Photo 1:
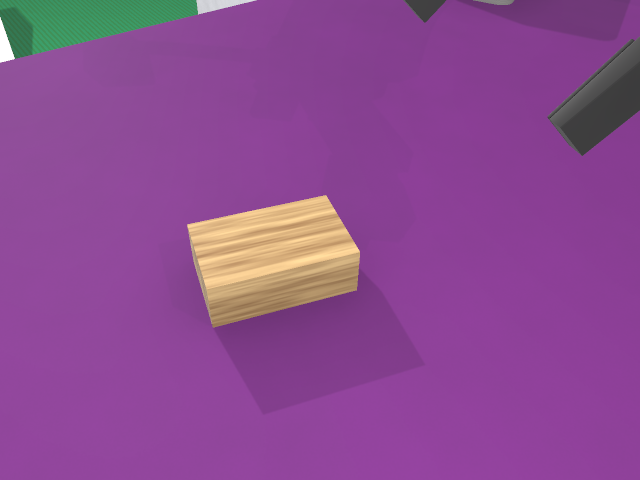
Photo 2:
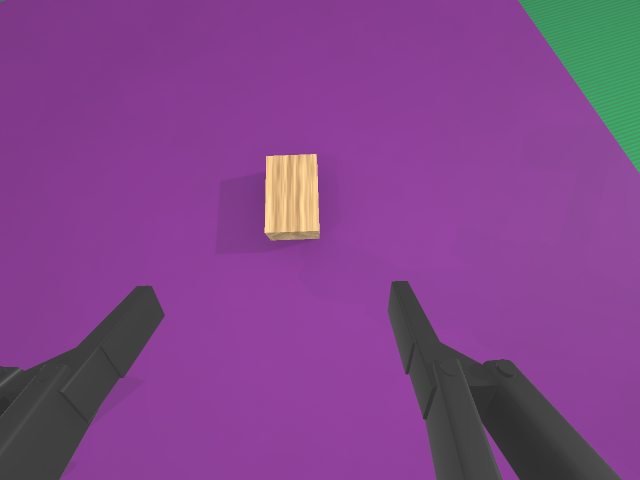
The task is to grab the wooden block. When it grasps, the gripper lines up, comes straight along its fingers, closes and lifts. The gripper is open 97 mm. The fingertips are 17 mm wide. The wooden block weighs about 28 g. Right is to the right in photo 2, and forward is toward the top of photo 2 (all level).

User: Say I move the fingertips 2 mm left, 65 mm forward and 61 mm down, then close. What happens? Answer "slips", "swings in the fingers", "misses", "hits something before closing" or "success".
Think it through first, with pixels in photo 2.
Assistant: Open fingertips: (222, 208) and (361, 205)
Their height above the table: 22 mm
Way in: clear.
The fingers overlap it by 7 mm from their tips.
Width at the pads: 37 mm
Once gripped, the pads press on it head-on.
Weight: about 28 g
Center of mass: (293, 197)
The pads can hold that.
Answer: success

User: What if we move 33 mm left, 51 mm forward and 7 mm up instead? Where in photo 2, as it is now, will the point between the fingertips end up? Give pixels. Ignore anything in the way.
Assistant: (200, 181)

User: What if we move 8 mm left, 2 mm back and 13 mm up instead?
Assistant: (245, 303)
